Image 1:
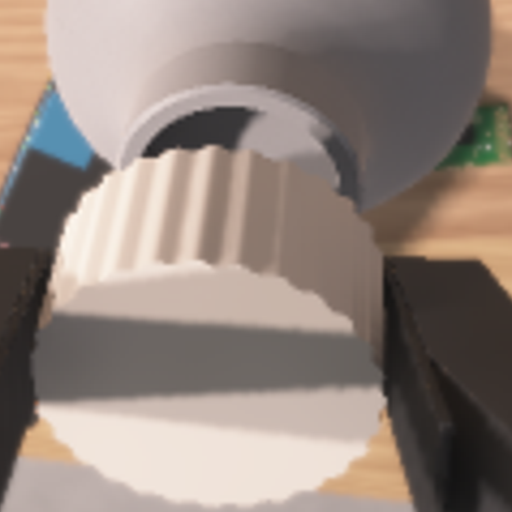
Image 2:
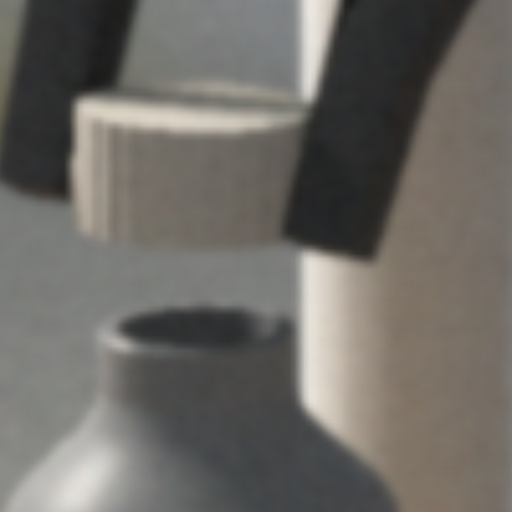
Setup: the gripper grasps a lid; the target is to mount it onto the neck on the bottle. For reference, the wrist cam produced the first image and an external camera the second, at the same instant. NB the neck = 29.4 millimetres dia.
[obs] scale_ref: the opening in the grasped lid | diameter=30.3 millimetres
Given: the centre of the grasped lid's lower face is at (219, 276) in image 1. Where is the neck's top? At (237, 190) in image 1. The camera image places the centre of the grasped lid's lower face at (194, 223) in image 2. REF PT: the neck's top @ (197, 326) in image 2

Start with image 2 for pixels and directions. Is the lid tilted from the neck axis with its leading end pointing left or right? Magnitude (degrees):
Left, 2°
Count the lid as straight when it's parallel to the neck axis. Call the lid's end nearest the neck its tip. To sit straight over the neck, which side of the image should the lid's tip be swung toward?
Right
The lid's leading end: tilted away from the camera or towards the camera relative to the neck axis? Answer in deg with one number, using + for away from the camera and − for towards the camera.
0
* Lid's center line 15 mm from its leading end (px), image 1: (206, 375)
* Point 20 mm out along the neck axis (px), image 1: (215, 308)
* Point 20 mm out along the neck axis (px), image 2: (194, 193)
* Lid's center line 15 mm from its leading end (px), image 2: (196, 123)
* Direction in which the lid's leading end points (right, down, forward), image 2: [-0.02, 0.99, 0.17]
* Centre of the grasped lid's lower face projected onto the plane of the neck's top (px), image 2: (197, 325)
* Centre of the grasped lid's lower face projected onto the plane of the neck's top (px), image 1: (236, 188)
